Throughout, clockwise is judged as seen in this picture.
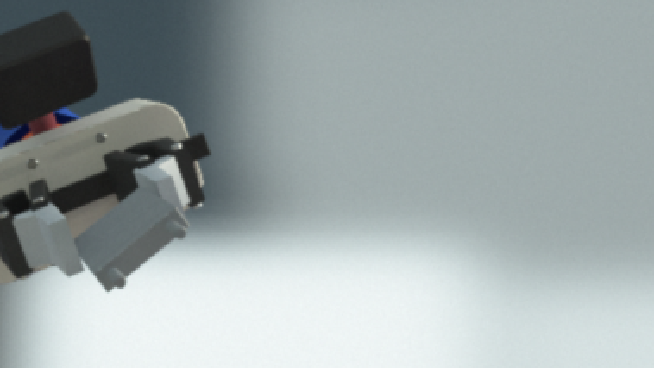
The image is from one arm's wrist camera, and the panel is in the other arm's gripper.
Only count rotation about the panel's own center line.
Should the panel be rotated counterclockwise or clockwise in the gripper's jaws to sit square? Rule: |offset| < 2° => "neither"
Clockwise
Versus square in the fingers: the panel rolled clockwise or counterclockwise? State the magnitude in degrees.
Counterclockwise, 17°
